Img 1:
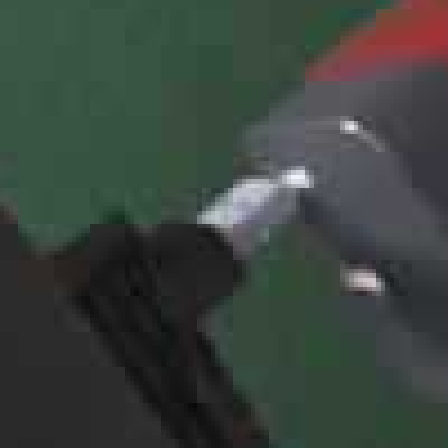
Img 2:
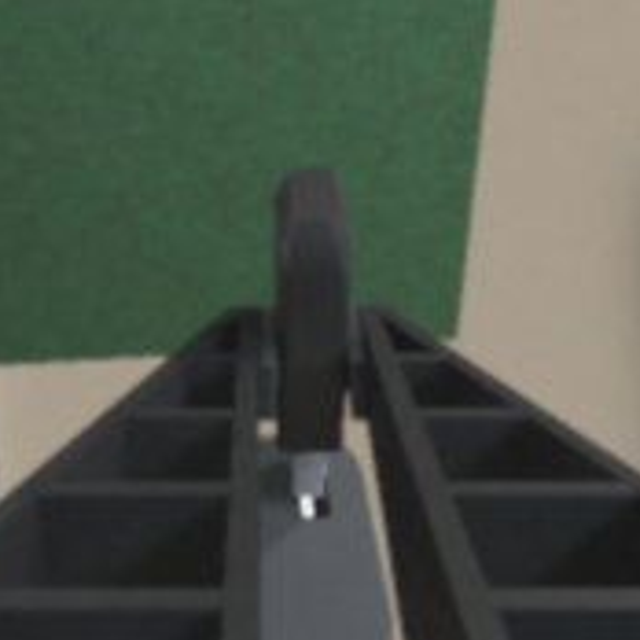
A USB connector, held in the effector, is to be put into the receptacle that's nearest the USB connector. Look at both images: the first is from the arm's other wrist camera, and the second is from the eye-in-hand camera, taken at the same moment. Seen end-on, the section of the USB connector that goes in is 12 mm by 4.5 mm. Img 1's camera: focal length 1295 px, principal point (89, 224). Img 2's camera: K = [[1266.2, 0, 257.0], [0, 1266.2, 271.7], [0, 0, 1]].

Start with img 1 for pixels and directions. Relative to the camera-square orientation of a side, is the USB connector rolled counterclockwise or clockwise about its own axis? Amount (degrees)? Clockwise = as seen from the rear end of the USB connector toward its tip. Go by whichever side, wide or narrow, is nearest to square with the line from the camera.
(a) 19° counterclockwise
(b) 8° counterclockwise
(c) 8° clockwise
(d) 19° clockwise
d

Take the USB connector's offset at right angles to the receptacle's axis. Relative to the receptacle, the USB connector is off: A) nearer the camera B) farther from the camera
B

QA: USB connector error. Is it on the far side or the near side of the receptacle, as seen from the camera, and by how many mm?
Far side, 2.0 mm

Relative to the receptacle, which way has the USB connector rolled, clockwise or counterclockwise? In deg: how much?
Clockwise, 5°

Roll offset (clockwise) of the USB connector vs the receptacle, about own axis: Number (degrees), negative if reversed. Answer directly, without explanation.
+5
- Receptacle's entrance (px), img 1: (290, 180)
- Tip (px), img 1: (274, 192)
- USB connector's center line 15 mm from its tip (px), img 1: (192, 260)
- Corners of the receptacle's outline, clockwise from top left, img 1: (264, 166), (298, 164), (319, 194), (283, 194)
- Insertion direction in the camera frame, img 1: [0.78, -0.60, 0.17]
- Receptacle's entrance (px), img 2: (310, 486)
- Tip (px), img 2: (307, 466)
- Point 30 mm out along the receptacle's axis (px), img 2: (315, 328)
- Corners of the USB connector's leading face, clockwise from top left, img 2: (290, 436), (320, 436), (323, 498), (292, 498)
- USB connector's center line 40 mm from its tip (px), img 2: (311, 255)
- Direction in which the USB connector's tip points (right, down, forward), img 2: [0.01, 0.77, 0.64]
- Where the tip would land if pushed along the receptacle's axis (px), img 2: (306, 477)
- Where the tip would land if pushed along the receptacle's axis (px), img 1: (286, 182)

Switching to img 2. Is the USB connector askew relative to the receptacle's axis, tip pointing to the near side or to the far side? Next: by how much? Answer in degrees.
Far side, 3°

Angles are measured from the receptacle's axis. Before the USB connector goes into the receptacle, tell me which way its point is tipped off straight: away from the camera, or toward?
Away
